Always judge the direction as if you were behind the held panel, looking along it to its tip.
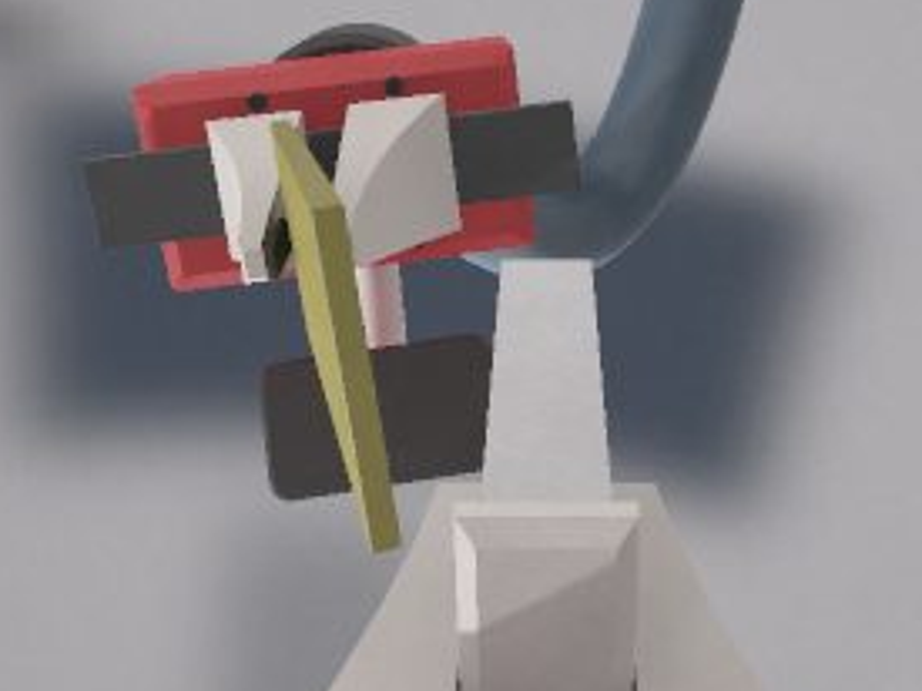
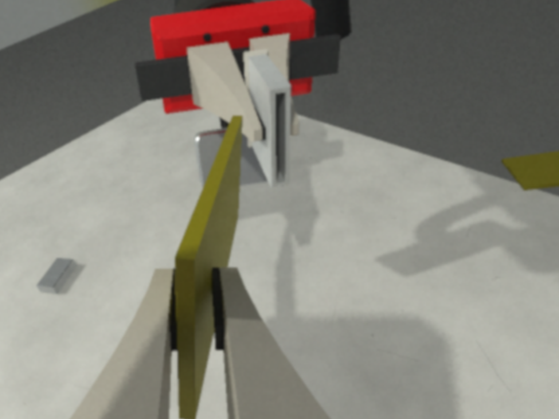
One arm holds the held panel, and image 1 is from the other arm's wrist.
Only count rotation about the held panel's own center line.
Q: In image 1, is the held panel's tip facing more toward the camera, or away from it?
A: Toward
